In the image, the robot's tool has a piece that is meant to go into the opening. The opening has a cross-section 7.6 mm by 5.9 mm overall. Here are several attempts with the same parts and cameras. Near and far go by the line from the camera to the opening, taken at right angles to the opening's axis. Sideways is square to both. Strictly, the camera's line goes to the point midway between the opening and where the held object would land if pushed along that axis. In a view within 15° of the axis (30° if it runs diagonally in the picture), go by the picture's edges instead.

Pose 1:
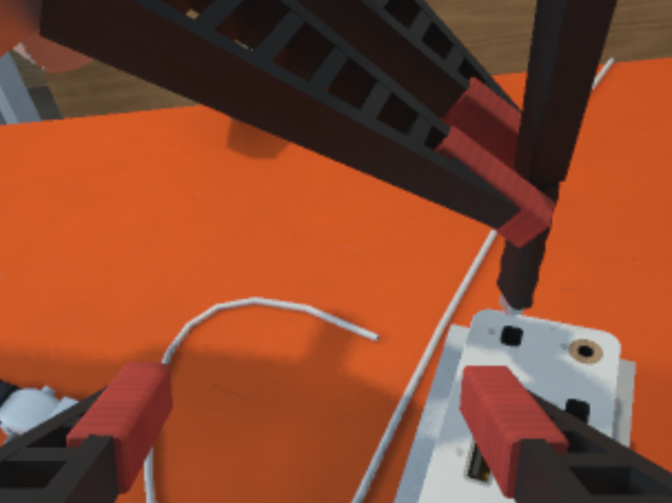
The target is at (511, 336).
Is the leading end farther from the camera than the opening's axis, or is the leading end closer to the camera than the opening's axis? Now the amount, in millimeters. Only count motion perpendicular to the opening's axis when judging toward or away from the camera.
Farther, 0.1 mm

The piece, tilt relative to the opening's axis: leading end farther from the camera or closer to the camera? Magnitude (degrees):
Closer, 5°

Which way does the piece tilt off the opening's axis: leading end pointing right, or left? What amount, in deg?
0°

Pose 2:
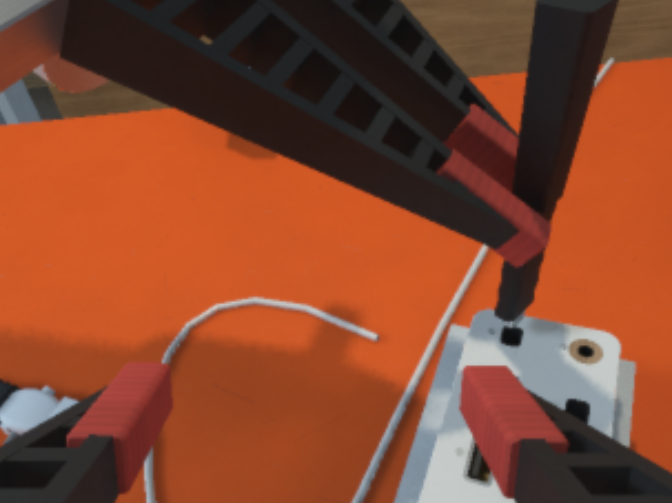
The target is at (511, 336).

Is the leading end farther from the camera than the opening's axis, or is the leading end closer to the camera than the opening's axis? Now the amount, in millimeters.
Farther, 2.1 mm

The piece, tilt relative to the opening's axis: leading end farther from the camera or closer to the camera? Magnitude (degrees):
Closer, 2°

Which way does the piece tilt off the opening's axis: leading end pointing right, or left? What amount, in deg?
0°

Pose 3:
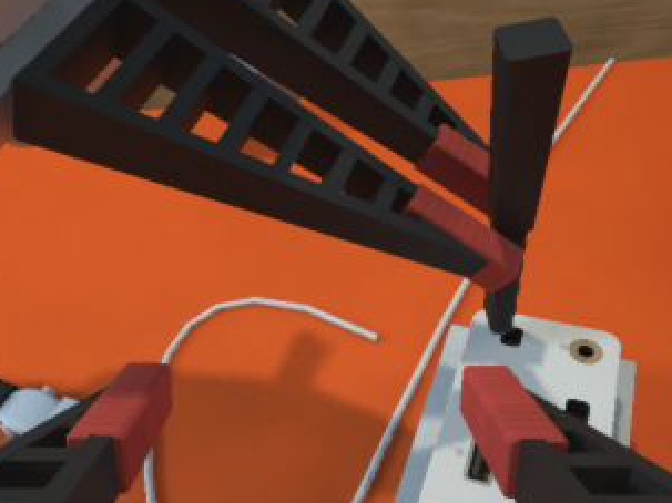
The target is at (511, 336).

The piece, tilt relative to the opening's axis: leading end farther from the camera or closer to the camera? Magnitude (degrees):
Farther, 5°

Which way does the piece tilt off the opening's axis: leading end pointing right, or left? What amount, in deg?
Right, 2°

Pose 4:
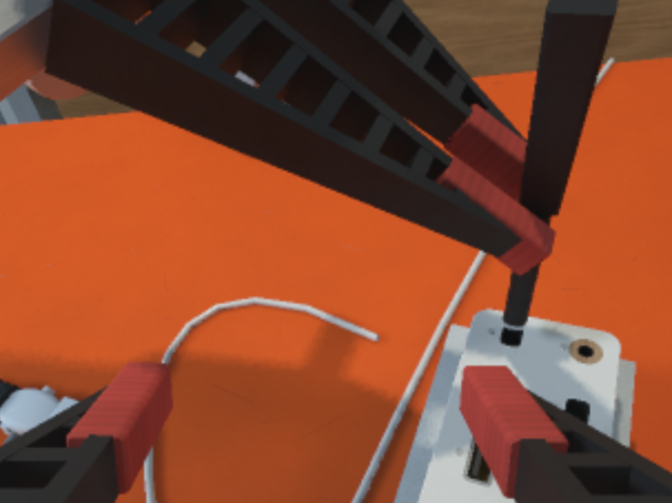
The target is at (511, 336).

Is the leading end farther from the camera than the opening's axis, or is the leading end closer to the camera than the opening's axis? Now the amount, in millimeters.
0.0 mm

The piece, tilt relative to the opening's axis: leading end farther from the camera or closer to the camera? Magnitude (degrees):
0°

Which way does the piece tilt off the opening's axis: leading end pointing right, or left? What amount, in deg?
0°

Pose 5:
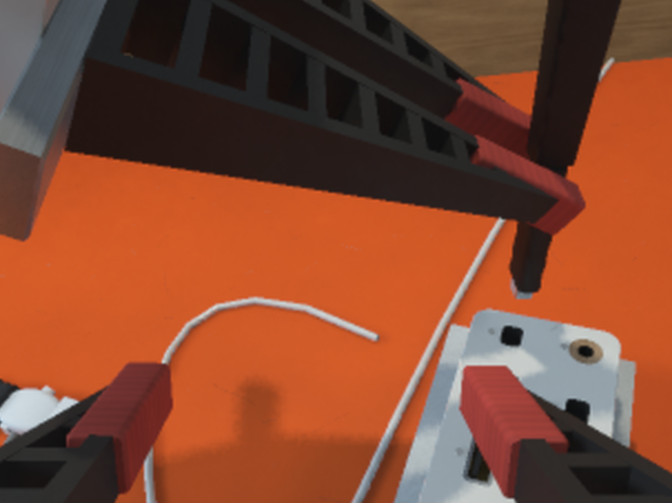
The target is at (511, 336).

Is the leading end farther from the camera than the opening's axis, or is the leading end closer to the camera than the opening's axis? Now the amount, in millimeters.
Farther, 6.3 mm

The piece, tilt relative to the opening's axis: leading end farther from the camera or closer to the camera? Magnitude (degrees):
Closer, 5°

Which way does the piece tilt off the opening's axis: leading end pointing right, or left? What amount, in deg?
0°

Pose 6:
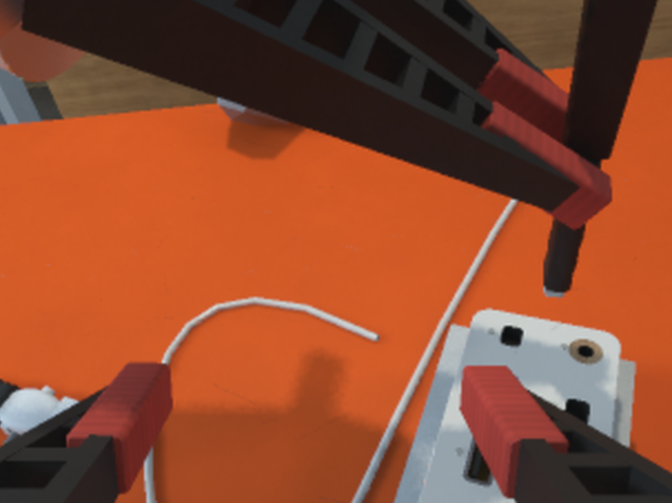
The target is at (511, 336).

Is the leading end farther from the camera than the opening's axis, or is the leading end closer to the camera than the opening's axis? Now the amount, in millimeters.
Closer, 0.3 mm

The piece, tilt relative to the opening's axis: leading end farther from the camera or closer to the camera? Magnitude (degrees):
0°

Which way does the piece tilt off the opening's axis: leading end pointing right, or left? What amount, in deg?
Right, 2°
